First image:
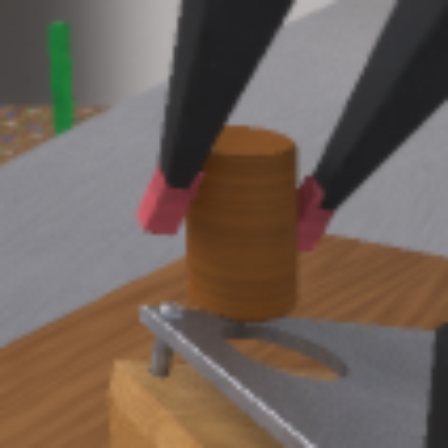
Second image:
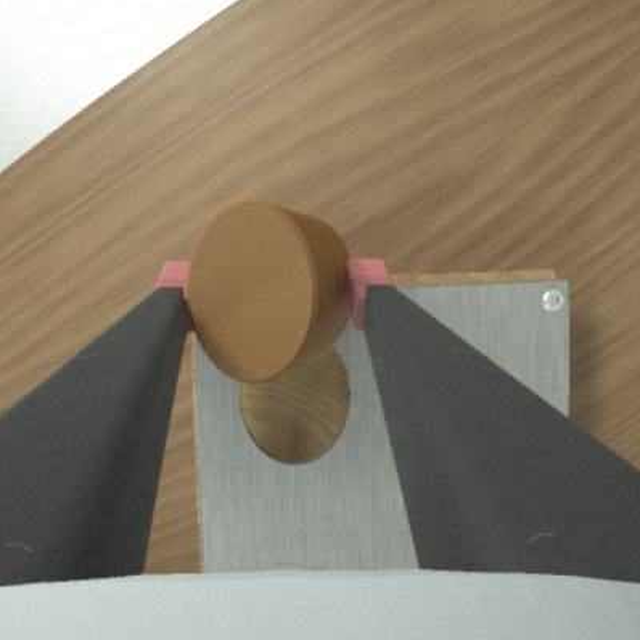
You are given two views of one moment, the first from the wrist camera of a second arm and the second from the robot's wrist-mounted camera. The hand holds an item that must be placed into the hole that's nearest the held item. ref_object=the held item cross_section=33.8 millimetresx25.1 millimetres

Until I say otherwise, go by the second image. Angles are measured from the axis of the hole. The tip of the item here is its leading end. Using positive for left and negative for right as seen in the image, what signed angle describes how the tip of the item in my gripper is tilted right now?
-17°

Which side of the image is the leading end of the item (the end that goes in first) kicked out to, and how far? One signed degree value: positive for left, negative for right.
-17°

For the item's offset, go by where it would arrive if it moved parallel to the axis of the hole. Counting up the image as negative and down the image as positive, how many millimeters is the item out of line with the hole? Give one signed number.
-27.5 mm

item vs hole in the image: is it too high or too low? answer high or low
high

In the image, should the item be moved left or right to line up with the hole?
Left

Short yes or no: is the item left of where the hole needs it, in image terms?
No

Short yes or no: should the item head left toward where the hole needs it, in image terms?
Yes
